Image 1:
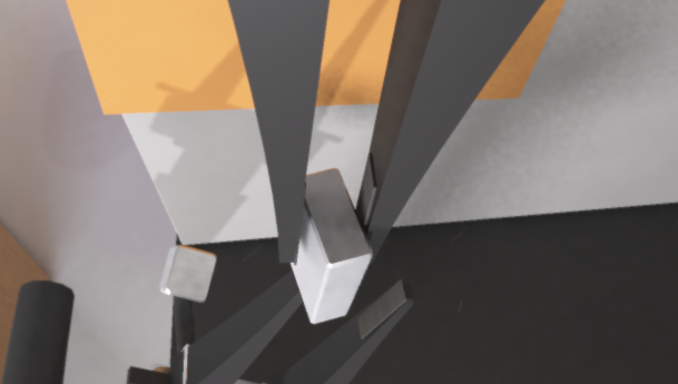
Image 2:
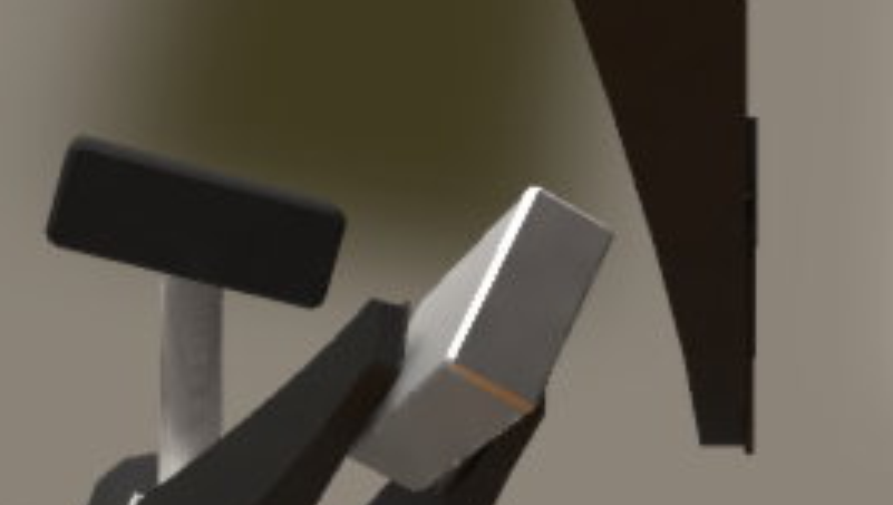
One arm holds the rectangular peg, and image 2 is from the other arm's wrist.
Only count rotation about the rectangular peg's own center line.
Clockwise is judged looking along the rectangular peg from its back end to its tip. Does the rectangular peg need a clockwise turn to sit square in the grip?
yes

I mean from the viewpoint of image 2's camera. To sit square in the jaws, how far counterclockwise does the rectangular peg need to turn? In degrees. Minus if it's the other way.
16

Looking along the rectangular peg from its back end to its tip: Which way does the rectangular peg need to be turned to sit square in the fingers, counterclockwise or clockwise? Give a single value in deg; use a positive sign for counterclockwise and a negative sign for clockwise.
-16
